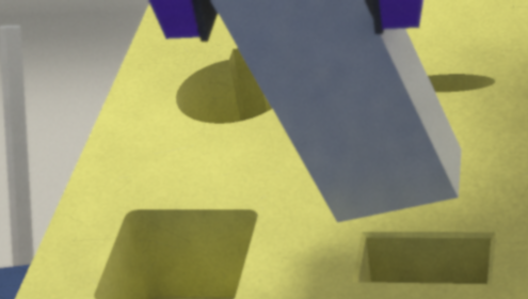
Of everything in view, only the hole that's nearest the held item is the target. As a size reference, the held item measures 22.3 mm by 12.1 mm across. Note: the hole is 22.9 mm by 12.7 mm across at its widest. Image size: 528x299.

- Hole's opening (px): [424, 257]
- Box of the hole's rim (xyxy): [357, 234, 490, 281]
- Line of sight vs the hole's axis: 49°
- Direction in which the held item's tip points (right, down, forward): [0.47, 0.65, 0.60]
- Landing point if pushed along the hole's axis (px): [404, 247]

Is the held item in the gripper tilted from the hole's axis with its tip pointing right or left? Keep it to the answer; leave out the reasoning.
Right

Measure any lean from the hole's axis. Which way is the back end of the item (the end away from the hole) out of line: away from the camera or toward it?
Toward it

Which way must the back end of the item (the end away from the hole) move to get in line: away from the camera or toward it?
Away from the camera

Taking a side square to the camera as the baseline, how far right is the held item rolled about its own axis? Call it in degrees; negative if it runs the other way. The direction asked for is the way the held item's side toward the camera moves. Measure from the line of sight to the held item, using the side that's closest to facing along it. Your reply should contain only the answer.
-22

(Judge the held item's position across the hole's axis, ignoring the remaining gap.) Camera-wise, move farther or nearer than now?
Nearer

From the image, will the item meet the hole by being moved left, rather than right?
No

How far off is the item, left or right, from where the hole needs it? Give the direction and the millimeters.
3.3 mm left

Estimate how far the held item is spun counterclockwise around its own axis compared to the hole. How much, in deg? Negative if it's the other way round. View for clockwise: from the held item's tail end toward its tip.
0
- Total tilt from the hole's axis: 17°
